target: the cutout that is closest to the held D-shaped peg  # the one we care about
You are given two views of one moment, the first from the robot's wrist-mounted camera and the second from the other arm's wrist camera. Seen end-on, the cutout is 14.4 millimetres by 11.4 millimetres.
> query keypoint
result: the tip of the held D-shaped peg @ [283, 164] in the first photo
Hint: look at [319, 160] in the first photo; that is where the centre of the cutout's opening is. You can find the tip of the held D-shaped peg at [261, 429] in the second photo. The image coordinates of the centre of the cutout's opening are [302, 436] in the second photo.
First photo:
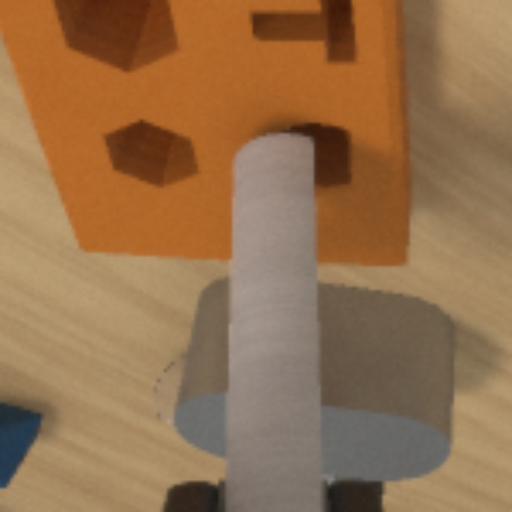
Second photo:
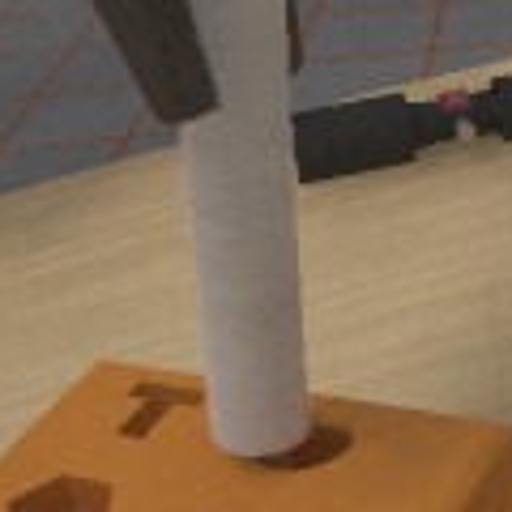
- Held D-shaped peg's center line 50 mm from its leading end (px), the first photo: [286, 496]
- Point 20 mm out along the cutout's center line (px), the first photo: [305, 271]
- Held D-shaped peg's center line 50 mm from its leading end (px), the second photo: [233, 87]
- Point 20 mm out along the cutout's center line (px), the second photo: [276, 317]
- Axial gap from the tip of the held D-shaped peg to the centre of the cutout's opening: 4 mm
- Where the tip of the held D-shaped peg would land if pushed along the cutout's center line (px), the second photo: [266, 451]
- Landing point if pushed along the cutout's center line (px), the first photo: [286, 144]
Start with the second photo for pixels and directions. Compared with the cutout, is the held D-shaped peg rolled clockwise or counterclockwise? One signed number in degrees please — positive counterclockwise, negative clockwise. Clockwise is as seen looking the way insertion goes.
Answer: -7
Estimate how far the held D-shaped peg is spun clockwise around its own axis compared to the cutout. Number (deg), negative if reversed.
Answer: 7
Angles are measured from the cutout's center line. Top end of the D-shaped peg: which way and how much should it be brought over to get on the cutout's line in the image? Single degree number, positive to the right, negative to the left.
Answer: -7°
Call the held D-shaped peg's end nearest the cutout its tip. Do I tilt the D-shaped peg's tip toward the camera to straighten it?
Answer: No.
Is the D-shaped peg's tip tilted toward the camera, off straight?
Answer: Yes.
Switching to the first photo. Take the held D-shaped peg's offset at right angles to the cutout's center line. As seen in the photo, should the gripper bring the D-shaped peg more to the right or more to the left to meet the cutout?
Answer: It should bring it more to the right.
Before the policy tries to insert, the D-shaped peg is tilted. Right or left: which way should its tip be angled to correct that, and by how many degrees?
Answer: Right, 7 degrees
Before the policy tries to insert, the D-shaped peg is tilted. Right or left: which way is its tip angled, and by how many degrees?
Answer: Left, 7 degrees
